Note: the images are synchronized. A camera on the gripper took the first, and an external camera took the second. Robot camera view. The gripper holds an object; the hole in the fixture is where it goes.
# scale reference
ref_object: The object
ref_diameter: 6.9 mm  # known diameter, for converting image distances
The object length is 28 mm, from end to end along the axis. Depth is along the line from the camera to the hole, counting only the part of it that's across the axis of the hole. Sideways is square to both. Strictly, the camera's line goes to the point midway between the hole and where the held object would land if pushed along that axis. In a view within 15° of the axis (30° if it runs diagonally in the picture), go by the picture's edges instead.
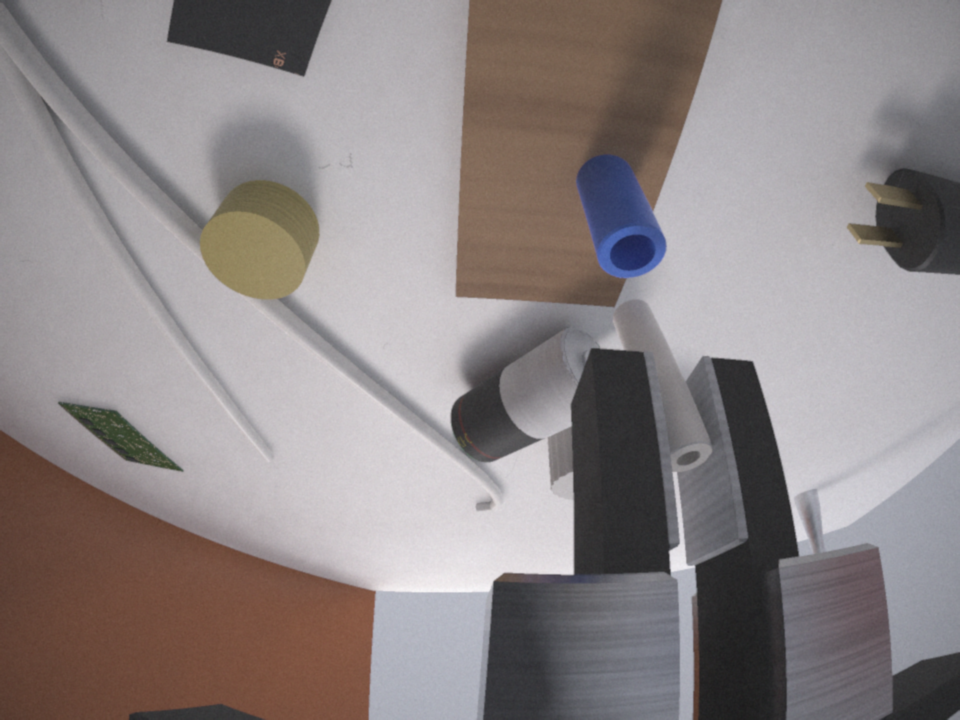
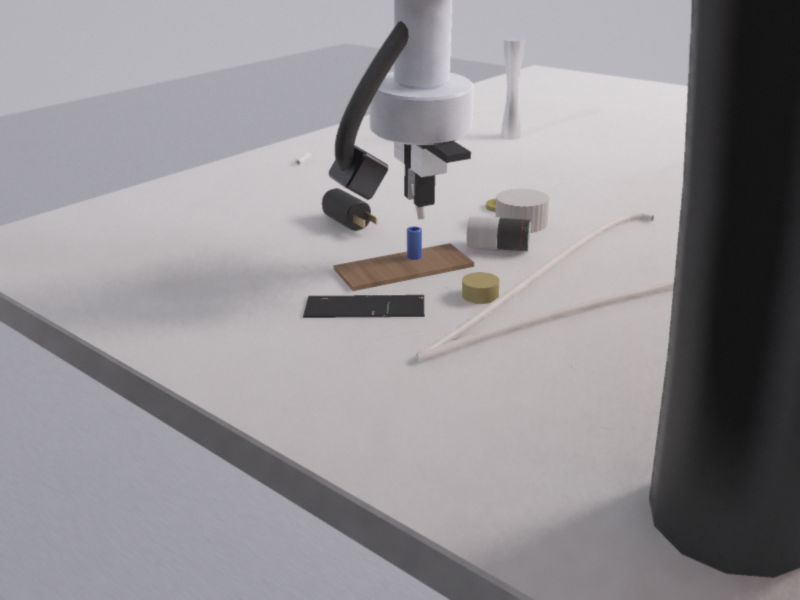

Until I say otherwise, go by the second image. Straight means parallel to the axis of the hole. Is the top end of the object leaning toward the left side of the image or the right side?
Left side

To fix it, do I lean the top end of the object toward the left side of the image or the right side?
Right side

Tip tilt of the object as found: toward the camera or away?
As found, the tip is tilted 3° away from the camera.

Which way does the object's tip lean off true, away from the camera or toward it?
Away

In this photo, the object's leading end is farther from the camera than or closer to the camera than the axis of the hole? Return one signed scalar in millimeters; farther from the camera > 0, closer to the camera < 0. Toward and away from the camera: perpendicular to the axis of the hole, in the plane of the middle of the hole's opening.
3.0
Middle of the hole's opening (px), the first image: [633, 253]
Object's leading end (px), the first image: [632, 315]
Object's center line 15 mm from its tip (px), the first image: [659, 381]
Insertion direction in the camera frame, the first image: [0.01, -0.81, 0.59]
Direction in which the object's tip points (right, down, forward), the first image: [-0.02, -0.70, 0.72]
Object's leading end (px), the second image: [421, 217]
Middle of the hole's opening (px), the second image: [414, 228]
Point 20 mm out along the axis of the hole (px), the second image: [413, 205]
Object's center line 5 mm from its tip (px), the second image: [420, 212]
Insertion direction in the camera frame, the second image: [0.02, 0.89, 0.45]
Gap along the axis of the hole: 8.1 mm
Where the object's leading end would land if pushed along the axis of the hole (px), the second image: [421, 227]
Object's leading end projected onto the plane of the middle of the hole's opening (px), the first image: [622, 282]

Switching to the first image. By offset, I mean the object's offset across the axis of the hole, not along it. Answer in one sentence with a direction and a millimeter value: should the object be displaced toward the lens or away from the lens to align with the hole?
It should be displaced 6.0 mm toward the lens.
